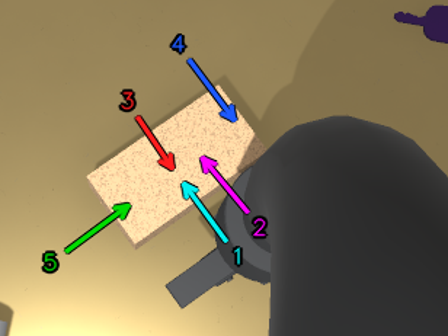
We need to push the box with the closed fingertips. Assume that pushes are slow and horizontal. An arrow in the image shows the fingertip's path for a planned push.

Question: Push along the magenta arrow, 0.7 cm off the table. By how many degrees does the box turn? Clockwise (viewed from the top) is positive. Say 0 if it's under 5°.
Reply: -17
